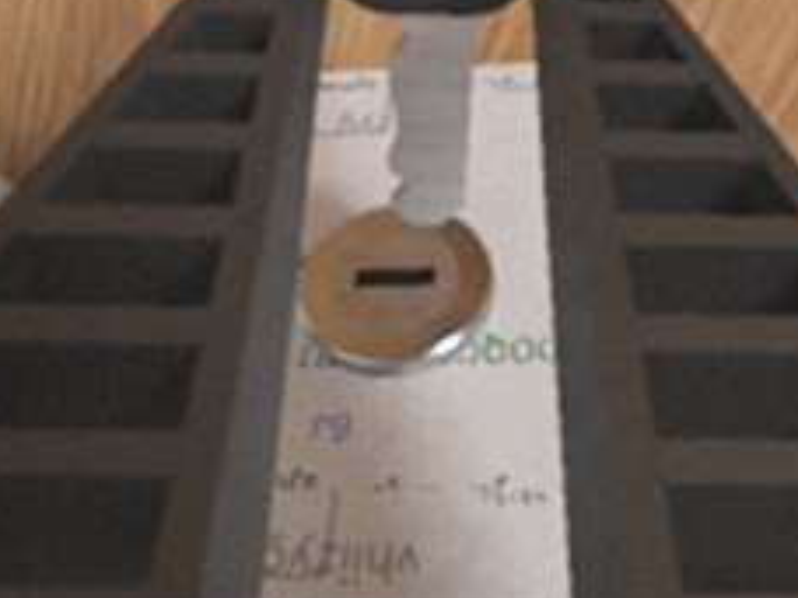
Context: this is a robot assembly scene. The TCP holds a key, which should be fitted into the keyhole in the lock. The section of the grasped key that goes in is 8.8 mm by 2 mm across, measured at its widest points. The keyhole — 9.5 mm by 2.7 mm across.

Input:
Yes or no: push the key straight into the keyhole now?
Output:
No. Tilt the key's back end 8° left, pivoting on its tip. Turn it 3° clockwise, as seen from its back end. Move the key 0.0046 m left and 0.0010 m to the far side. Then slide it straight in.
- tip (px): (425, 218)
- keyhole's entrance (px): (394, 277)
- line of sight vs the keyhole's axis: 39°
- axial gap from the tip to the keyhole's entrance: 0.0099 m
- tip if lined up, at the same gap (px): (382, 220)
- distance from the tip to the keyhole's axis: 0.0047 m
